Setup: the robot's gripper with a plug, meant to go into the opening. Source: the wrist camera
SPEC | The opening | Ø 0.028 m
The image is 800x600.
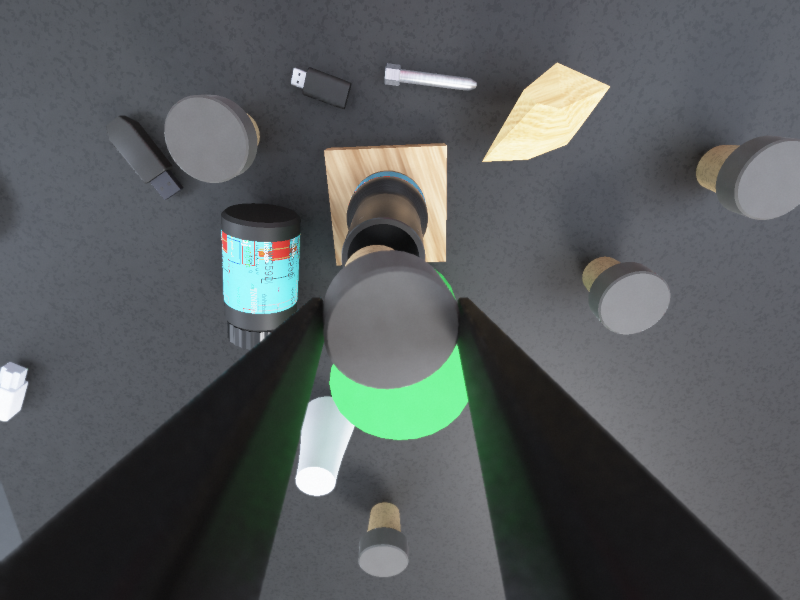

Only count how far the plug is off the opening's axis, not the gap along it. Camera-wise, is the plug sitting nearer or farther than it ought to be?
farther

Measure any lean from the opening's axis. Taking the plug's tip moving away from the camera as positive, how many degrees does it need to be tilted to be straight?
-2°

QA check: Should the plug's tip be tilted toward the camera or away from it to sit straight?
The tip should be tilted 2° toward the camera.

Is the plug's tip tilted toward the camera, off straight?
No.

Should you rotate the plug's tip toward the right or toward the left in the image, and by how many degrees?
Toward the right, 9°

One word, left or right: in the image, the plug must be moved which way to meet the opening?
right

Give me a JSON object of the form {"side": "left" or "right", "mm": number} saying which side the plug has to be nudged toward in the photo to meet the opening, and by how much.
{"side": "right", "mm": 2.0}
